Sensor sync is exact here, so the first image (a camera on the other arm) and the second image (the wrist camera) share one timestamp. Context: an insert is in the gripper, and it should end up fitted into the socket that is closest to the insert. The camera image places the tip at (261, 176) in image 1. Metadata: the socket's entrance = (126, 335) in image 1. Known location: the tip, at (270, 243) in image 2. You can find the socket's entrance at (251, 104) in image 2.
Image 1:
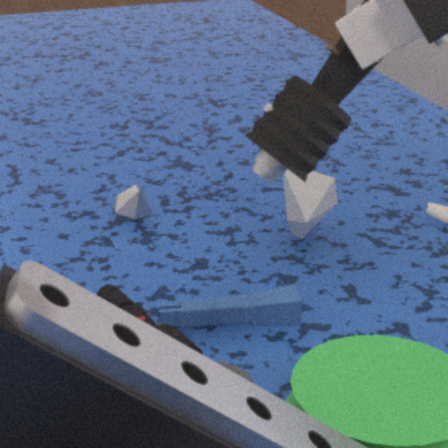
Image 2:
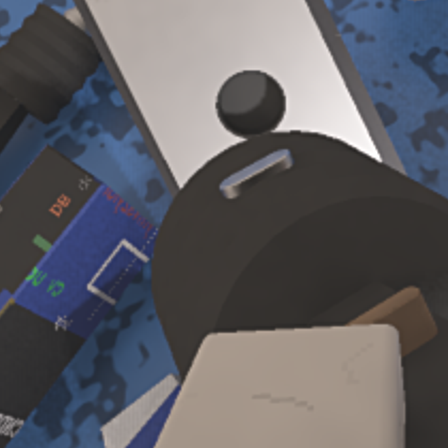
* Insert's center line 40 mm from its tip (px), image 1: (349, 62)
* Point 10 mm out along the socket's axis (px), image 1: (145, 311)
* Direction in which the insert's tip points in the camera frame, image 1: [-0.61, 0.79, 0.12]
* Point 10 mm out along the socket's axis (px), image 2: (250, 115)
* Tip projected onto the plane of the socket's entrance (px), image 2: (264, 121)
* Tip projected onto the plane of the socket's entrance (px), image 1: (135, 338)
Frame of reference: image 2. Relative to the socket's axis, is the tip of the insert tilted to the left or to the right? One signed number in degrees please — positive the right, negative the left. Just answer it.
-12
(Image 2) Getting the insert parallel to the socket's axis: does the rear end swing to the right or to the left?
Left
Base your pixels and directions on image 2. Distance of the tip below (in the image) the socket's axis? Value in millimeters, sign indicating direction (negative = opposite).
2.5
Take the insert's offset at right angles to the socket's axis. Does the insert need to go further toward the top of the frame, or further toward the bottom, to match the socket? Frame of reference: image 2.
Further toward the top
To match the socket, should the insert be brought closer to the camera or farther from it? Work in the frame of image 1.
Closer
